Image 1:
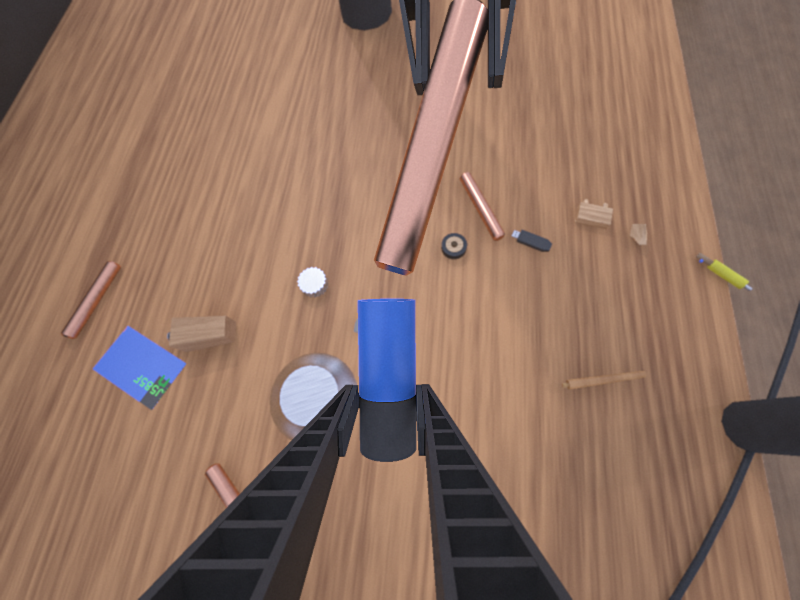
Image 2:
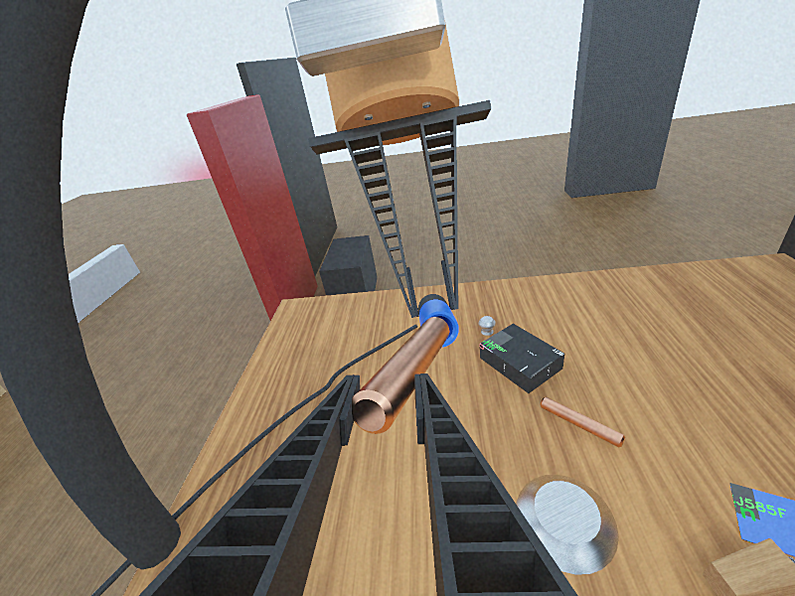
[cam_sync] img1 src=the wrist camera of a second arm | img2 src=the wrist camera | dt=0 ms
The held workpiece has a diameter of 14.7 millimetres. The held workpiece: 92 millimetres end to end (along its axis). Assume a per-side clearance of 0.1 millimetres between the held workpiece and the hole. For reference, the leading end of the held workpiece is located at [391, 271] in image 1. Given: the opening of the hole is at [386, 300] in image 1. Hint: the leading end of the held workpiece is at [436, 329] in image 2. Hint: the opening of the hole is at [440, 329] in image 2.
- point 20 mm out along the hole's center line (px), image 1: [385, 244]
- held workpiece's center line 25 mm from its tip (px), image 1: [412, 202]
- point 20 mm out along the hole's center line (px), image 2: [443, 340]
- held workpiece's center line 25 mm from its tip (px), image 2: [424, 344]
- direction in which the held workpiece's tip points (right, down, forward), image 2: [0.30, -0.20, 0.93]
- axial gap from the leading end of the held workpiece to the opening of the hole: 1.03 cm
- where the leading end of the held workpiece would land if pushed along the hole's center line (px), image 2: [435, 324]
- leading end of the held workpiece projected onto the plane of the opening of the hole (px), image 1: [392, 300]

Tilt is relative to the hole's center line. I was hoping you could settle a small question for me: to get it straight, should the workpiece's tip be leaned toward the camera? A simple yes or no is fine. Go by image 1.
Yes

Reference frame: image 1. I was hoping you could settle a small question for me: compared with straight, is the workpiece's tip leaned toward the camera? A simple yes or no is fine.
No

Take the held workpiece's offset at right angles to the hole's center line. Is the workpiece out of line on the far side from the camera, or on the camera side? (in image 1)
On the camera side, 3.5 mm.

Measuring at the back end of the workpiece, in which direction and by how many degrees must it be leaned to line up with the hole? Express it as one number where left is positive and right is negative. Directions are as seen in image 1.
+17°

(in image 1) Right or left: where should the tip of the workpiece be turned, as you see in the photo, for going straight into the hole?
right

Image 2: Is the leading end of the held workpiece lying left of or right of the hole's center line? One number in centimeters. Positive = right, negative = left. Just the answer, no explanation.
-0.18

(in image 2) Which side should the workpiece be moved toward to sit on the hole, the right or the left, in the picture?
right

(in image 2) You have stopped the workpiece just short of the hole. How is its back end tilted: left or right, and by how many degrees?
Left, 17°

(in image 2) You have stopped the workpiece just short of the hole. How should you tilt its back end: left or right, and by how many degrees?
Right, 17°
